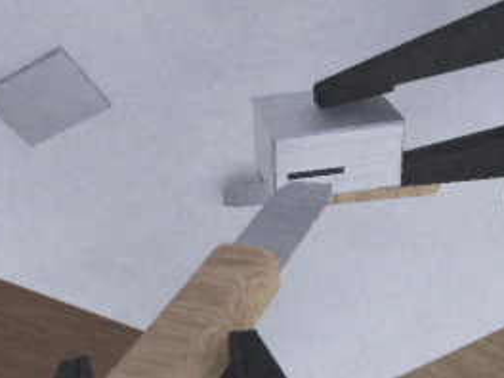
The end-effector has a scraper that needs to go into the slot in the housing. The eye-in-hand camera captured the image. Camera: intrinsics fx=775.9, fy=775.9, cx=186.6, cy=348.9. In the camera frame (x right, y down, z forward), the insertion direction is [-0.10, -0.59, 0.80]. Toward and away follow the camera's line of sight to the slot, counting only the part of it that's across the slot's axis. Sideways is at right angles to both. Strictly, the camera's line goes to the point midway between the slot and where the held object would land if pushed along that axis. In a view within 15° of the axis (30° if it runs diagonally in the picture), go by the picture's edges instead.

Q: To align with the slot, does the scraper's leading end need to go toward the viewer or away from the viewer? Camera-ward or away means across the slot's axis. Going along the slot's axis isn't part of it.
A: Away
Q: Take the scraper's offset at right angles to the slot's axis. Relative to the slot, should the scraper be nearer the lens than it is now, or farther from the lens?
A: Farther
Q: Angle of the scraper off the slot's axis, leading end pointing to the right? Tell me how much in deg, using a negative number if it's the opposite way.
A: 28.5
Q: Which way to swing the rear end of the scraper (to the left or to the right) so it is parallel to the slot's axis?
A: Right
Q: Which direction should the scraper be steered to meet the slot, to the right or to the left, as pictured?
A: It should be steered to the right.
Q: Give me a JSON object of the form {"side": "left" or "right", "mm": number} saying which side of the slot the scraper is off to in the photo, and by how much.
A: {"side": "left", "mm": 2.4}
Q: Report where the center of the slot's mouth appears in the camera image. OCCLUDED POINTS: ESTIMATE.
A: (315, 173)
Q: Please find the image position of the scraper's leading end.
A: (312, 183)
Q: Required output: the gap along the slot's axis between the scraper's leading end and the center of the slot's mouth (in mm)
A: 11.6
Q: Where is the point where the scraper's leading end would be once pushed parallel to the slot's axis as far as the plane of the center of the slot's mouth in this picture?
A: (303, 167)
